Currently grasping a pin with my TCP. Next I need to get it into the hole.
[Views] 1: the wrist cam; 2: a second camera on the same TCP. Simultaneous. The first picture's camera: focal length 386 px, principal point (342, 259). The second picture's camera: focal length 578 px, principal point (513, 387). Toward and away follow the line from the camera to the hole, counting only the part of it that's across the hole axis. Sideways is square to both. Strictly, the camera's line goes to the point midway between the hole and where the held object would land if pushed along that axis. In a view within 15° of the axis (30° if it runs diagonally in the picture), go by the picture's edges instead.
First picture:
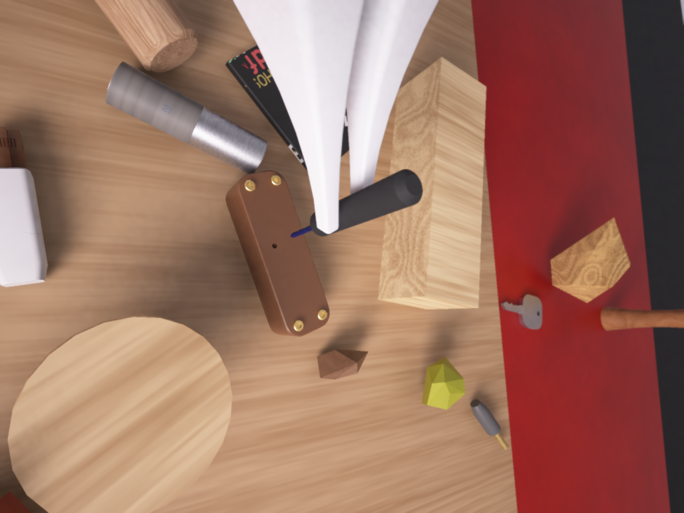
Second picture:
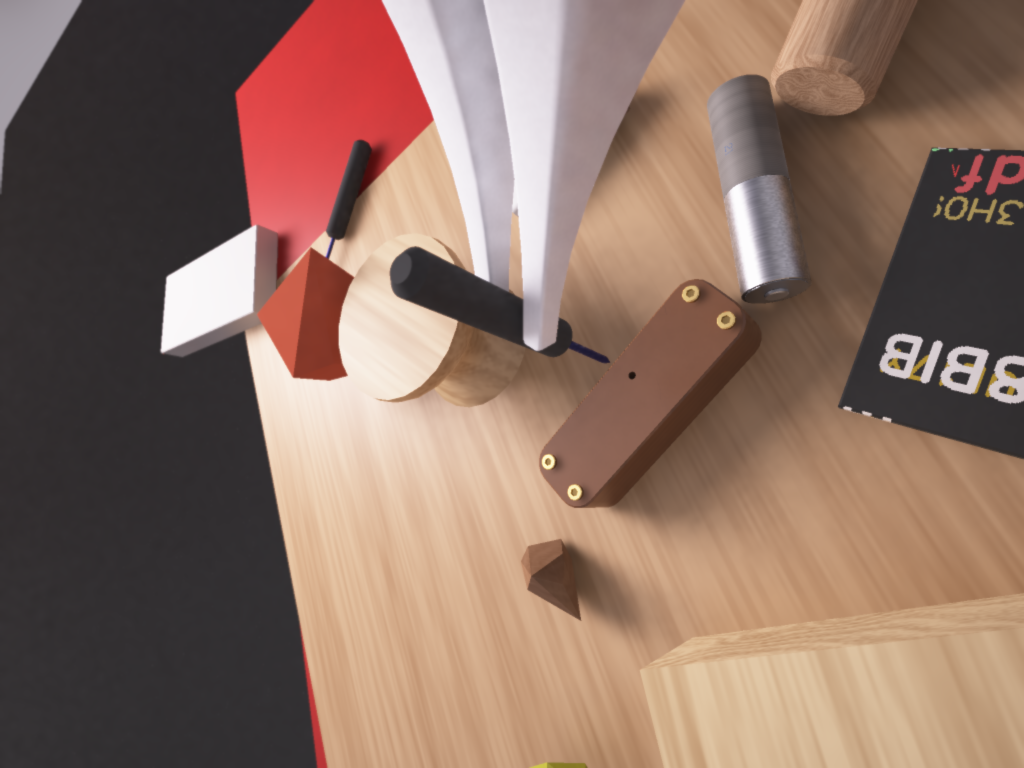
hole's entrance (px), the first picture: (274, 245)
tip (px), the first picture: (290, 236)
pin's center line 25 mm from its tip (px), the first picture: (317, 225)
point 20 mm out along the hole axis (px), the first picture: (293, 238)
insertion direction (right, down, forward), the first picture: [-0.53, 0.13, 0.84]
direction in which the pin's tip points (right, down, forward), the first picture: [-0.51, 0.12, 0.85]
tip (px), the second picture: (609, 362)
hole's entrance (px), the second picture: (632, 375)
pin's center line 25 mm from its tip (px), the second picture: (561, 340)
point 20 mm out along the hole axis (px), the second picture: (602, 362)
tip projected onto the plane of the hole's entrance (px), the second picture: (635, 373)
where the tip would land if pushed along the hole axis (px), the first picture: (274, 243)

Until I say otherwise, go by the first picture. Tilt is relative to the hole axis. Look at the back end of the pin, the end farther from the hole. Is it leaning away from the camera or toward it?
Toward it

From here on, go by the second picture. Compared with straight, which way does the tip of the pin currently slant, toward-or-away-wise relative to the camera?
Toward the camera

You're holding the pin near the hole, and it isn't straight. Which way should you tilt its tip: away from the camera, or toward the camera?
away
